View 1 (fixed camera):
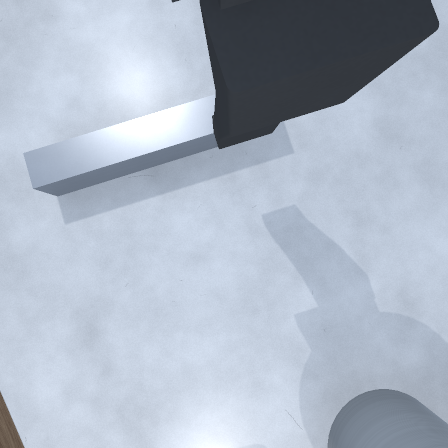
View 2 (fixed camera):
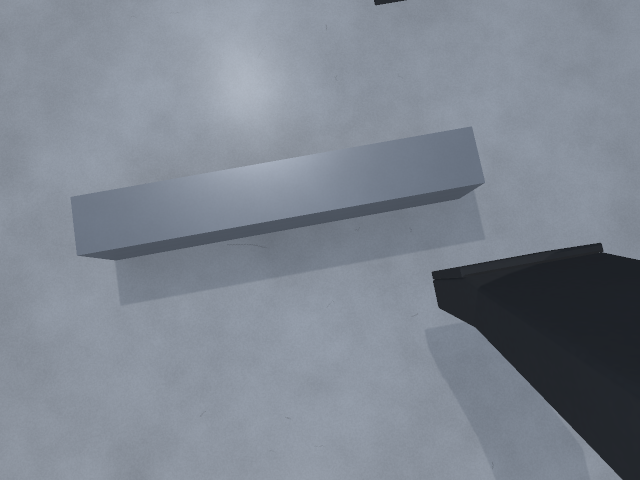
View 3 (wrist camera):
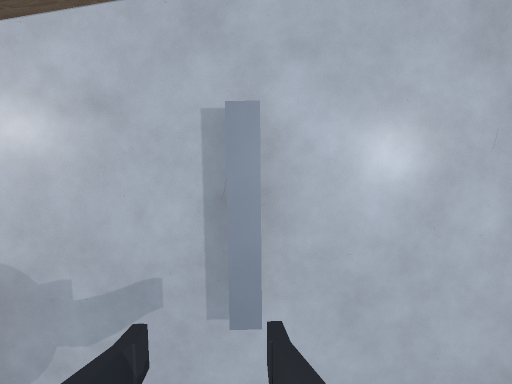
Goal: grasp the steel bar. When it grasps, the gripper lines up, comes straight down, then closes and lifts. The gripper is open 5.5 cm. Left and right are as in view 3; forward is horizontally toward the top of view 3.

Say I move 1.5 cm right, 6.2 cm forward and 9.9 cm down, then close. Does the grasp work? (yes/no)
yes

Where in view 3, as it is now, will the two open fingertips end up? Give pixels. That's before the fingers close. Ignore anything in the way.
[208, 192] and [279, 191]

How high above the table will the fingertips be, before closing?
1.8 cm

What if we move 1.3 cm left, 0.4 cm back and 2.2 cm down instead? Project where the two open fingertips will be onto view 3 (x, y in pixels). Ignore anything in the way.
[138, 328] and [241, 326]

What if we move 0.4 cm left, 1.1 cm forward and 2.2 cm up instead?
[118, 355] and [260, 352]

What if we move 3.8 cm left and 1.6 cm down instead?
[84, 328] and [192, 325]

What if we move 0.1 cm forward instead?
[149, 343] and [266, 341]

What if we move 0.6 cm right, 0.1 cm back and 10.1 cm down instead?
[198, 270] and [267, 269]
